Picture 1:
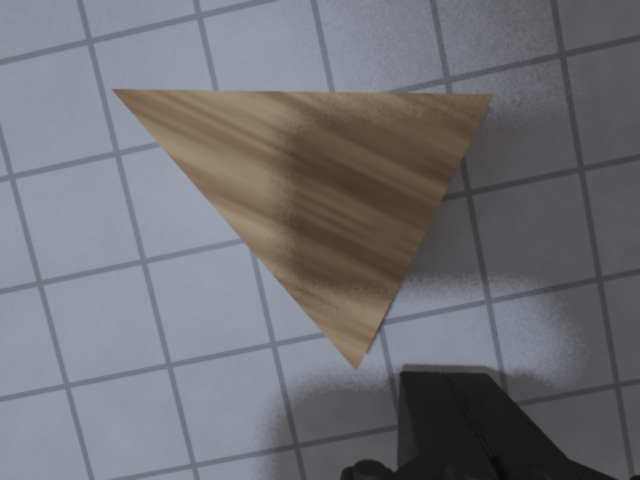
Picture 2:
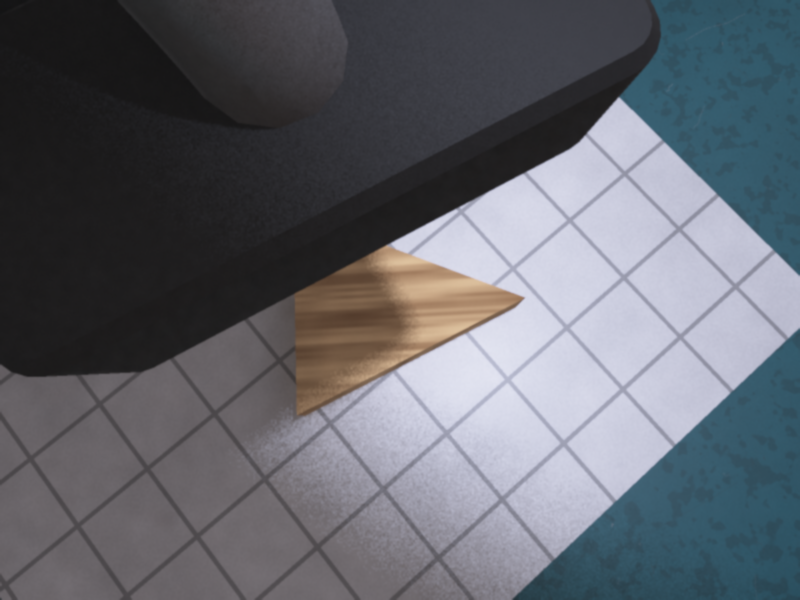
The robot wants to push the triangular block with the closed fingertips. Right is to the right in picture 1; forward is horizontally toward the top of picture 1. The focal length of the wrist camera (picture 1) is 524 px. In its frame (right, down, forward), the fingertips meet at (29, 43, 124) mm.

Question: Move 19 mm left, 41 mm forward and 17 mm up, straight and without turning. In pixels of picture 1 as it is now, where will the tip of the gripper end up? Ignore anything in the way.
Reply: (366, 257)

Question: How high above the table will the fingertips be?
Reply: 24 mm

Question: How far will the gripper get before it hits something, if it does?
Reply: About 16 mm
